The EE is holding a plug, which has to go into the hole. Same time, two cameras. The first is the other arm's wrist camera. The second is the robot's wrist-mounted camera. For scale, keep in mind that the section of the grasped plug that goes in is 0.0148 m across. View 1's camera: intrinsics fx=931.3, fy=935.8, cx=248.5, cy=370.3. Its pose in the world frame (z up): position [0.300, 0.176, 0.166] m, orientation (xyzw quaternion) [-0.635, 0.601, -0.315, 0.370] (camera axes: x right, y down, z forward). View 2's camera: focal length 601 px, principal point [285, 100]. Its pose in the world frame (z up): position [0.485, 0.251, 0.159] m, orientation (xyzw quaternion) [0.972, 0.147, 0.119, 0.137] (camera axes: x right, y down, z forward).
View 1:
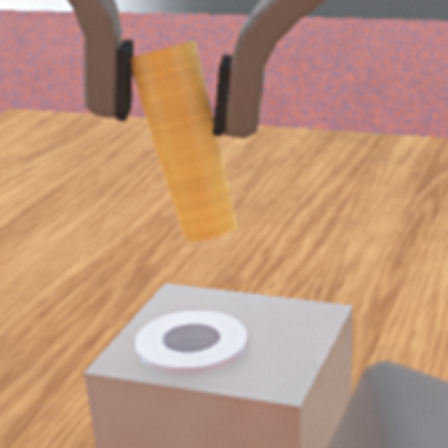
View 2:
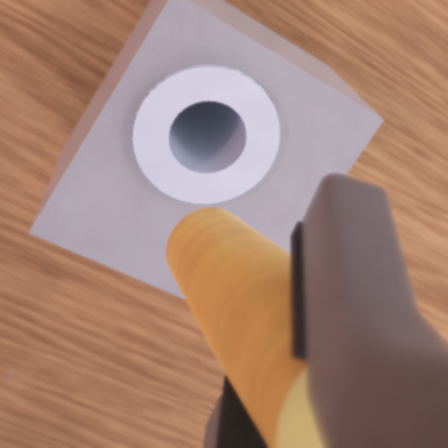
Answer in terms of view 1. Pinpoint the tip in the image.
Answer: [211, 233]

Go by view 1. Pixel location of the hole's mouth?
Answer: [191, 337]

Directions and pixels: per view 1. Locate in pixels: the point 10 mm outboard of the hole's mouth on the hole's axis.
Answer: [188, 302]

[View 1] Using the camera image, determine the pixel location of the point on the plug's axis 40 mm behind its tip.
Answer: [165, 61]

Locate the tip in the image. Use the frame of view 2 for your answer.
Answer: [206, 247]

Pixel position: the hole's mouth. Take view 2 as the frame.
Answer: [208, 137]

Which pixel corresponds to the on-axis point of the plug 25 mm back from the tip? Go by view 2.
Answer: [273, 323]

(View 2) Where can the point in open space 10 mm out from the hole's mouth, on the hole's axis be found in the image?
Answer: [212, 157]

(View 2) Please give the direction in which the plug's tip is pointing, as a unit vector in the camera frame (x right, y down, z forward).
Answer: [-0.43, -0.13, 0.89]

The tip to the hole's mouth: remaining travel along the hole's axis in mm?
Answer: 28.7 mm

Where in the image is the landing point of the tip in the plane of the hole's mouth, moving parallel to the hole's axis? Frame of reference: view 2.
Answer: [196, 170]

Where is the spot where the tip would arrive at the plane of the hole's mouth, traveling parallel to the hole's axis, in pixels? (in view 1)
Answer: [218, 338]

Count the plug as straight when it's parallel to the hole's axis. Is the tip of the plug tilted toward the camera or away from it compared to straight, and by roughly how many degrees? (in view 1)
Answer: Toward the camera, 13°

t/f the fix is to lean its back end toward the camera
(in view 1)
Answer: true

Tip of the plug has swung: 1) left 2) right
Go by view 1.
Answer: 2

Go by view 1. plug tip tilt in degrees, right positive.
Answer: 11

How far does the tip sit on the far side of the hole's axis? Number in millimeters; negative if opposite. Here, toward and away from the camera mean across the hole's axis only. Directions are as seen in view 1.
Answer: -1.3

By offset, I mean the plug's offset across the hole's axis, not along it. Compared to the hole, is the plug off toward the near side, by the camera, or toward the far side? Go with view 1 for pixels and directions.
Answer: Toward the near side, 1.3 mm.
